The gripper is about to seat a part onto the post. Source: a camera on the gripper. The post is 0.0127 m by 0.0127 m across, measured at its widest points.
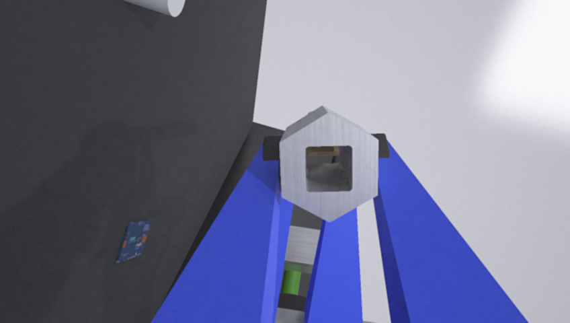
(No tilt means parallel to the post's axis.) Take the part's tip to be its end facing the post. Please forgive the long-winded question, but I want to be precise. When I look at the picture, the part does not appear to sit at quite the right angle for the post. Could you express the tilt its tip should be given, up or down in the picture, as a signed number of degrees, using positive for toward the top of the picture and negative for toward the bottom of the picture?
-3°
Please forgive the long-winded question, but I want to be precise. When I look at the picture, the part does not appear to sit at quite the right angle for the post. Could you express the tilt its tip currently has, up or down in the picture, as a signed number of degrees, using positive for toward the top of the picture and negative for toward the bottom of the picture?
+3°
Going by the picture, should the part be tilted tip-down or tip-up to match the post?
tip-down
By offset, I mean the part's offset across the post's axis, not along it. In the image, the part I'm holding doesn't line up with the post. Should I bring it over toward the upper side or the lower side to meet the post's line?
upper
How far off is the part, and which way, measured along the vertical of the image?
2.2 mm toward the bottom
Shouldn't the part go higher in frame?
Yes
